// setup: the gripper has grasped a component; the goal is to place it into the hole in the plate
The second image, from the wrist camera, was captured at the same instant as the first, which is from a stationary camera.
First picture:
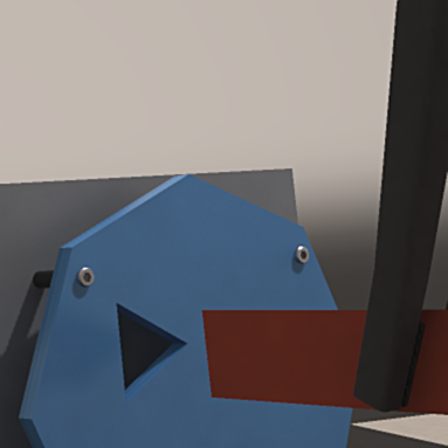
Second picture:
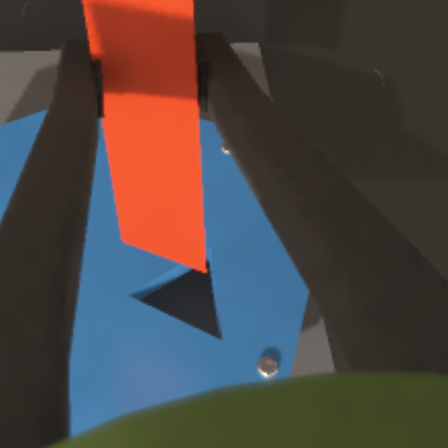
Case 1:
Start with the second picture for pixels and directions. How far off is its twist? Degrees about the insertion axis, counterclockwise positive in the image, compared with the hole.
+2
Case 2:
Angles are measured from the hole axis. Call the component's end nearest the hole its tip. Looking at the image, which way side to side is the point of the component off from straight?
Right
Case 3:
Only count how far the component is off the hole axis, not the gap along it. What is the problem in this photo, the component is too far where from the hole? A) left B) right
A
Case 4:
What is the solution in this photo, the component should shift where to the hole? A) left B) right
B
